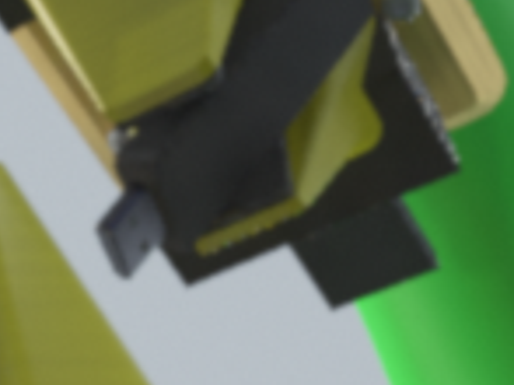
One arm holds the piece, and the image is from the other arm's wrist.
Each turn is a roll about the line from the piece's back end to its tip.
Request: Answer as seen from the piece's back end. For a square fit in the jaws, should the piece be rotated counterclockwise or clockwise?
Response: Clockwise
